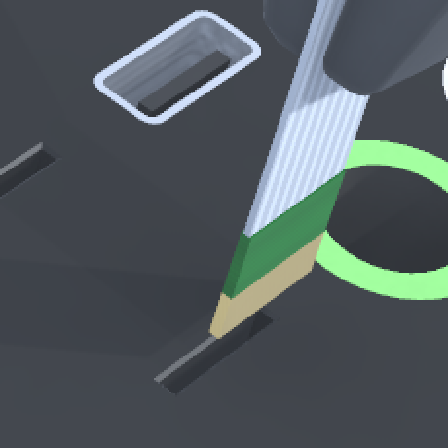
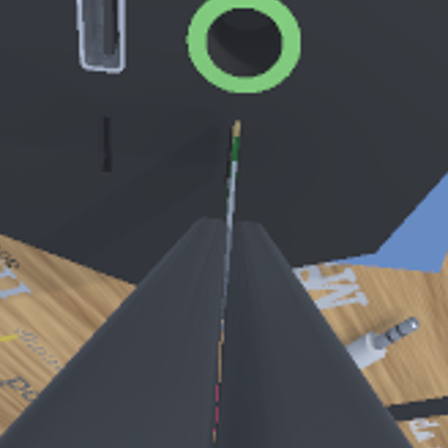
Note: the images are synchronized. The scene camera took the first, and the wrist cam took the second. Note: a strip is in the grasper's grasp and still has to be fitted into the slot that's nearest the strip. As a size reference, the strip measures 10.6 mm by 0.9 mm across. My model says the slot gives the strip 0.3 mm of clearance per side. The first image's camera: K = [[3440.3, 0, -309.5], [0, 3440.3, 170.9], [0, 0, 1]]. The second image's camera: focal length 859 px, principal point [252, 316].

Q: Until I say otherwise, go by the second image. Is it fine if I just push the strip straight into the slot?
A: Not yet. Shift the strip 4 mm farther from the camera. Then guide it straight in.
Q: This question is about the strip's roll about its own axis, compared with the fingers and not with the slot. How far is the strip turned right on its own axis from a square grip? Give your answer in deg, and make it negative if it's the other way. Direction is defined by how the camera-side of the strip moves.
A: 0
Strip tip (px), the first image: [260, 300]
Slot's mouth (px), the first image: [217, 348]
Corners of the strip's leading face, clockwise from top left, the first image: [209, 332], [301, 263], [311, 270], [218, 339]
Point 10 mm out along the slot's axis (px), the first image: [250, 249]
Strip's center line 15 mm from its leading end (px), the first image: [311, 148]
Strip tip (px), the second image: [234, 149]
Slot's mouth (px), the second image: [232, 158]
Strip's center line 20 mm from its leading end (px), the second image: [228, 233]
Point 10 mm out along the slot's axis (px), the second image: [229, 197]
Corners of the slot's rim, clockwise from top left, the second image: [230, 129], [239, 130], [233, 186], [225, 185]
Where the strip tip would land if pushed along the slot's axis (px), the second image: [235, 139]
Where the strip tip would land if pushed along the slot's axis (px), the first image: [252, 325]
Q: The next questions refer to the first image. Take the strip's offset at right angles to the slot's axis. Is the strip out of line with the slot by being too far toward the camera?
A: No
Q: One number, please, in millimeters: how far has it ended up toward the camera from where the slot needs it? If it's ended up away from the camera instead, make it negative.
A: -3 mm
